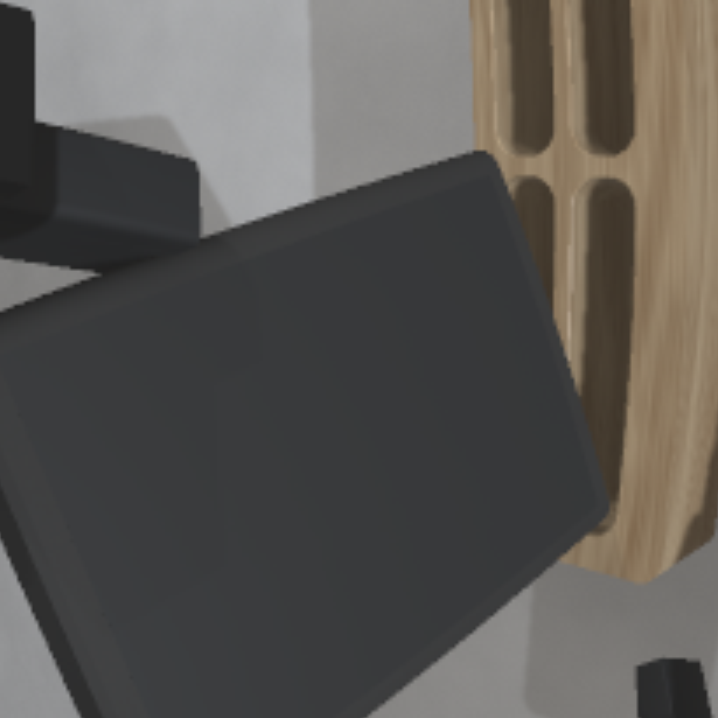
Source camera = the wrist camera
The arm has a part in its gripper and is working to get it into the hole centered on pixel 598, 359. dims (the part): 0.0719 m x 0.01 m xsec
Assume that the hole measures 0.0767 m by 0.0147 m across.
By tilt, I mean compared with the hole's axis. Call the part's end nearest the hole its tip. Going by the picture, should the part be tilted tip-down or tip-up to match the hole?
tip-down
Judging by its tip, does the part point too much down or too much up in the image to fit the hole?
up
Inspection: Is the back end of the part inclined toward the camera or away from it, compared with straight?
The back end is inclined 6° away from the camera.
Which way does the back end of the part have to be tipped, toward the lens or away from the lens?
Toward the lens
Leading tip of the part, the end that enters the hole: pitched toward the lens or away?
Toward the lens
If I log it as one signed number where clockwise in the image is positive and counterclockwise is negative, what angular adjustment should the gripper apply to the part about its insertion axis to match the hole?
16°
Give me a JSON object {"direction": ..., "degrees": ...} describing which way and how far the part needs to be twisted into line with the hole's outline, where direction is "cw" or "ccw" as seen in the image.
{"direction": "cw", "degrees": 16}
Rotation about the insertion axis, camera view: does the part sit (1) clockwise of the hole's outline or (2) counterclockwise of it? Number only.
2
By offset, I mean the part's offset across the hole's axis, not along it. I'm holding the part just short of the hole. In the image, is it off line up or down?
up
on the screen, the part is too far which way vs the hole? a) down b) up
b
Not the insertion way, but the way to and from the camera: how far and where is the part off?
5 mm too close to the camera
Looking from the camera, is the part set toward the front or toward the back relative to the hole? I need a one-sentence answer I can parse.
It is set toward the front.
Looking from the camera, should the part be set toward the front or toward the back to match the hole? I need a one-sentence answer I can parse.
It should be set toward the back.
